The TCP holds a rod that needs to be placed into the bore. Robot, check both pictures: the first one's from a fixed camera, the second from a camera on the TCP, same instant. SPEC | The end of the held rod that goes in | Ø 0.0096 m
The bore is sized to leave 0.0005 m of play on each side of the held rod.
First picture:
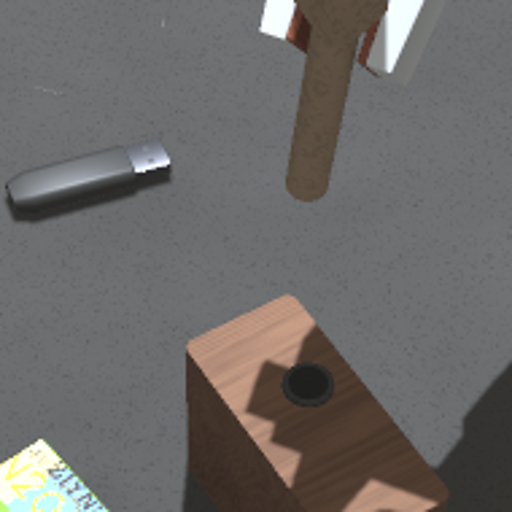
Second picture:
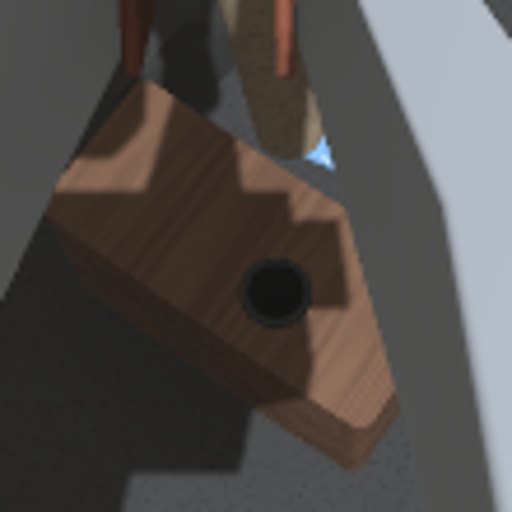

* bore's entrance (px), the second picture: [276, 291]
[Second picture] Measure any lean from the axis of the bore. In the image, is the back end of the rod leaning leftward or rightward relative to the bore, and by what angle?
Leftward, 6°
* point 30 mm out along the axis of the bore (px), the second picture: [271, 244]
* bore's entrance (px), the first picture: [308, 382]
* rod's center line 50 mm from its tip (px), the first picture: [331, 52]
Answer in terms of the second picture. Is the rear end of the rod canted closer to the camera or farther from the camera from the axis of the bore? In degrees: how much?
farther, 9 deg
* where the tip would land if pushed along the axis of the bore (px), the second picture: [296, 279]
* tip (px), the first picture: [306, 183]
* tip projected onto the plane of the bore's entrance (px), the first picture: [291, 384]
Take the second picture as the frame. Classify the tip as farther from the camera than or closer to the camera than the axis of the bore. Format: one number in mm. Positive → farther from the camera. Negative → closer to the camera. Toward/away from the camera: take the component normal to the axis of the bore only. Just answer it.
2.0
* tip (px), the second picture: [290, 128]
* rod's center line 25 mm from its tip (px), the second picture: [265, 27]
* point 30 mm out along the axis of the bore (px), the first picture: [314, 311]
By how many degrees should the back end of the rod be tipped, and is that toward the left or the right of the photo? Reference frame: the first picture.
3°, toward the left.
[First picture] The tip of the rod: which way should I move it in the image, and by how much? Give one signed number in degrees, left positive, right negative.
-3°
